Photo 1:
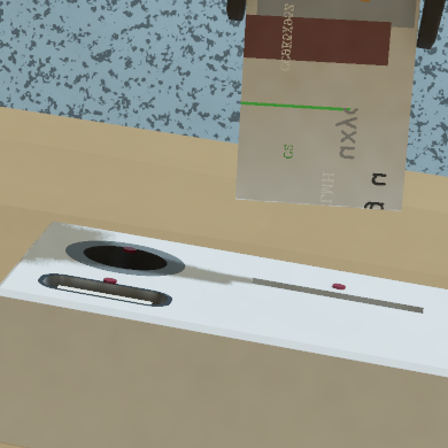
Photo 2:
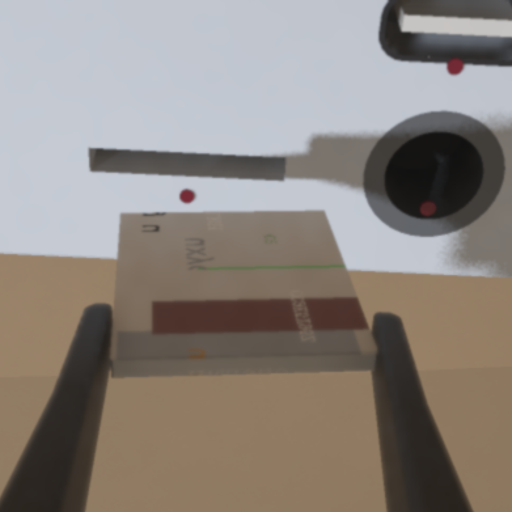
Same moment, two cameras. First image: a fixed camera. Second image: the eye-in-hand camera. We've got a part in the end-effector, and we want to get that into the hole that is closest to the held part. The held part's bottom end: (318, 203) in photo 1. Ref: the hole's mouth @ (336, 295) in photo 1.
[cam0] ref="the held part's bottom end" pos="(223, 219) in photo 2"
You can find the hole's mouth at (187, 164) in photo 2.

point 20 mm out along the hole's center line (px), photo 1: (361, 164)
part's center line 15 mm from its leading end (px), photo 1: (325, 104)
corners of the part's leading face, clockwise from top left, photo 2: (120, 212), (324, 209), (323, 225), (121, 228)
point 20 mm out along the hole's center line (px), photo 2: (176, 248)
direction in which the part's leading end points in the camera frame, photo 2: [-0.08, -0.53, 0.84]
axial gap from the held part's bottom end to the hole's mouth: 13.3 mm
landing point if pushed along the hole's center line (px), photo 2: (226, 165)
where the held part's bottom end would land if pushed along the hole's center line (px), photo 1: (302, 289)
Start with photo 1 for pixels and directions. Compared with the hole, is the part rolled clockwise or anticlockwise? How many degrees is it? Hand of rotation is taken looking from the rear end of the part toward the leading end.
anticlockwise, 1 degree
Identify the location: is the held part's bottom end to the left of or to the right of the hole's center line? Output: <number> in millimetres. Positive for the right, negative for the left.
-5.1
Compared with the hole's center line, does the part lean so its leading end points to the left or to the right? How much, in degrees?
right, 5 degrees
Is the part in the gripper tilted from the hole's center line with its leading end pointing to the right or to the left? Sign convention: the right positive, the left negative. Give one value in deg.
5
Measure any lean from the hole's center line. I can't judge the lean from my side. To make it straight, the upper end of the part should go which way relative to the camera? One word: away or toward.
away
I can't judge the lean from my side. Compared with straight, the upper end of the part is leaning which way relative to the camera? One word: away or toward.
toward
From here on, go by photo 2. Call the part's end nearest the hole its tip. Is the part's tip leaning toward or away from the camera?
It's leaning away from the camera.
